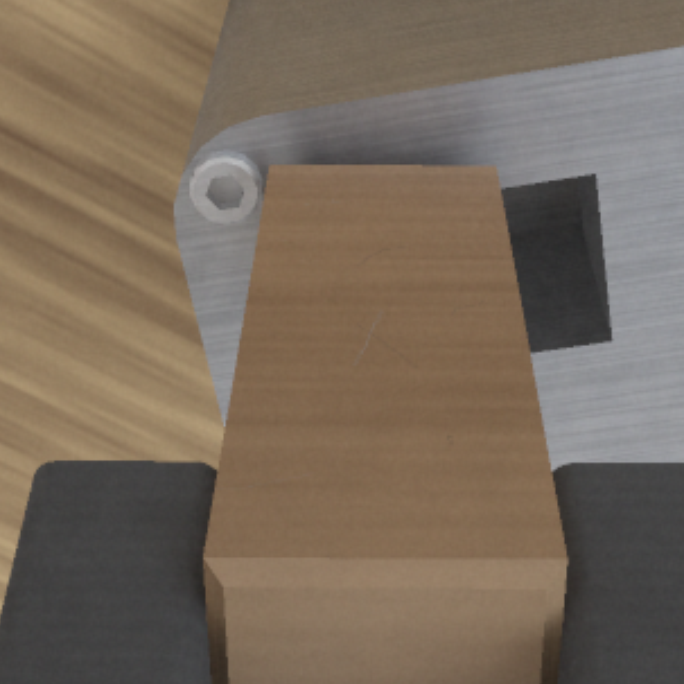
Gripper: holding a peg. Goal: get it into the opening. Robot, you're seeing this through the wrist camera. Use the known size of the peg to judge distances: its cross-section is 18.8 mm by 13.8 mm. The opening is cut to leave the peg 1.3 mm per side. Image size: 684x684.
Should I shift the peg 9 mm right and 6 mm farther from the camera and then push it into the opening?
Not yet. Turn the peg 10 degrees counterclockwise, as seen from its tail end. Then make that move, and push it straight in.

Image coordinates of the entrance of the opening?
[484, 278]

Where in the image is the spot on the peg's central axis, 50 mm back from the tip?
[383, 571]

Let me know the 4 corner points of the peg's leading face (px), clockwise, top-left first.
[283, 172], [481, 173], [476, 299], [287, 299]

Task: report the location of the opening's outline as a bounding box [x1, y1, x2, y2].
[350, 173, 612, 375]

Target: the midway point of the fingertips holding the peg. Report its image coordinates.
[383, 522]

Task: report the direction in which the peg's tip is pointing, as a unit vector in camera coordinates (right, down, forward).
[0.01, -0.52, 0.86]

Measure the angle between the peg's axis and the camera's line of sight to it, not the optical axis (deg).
23 degrees

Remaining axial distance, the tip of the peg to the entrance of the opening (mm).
3 mm

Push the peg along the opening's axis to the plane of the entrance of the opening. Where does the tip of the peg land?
[382, 222]

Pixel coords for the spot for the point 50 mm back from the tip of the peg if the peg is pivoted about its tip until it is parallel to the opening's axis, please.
[386, 587]

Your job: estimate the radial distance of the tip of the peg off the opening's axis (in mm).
11 mm
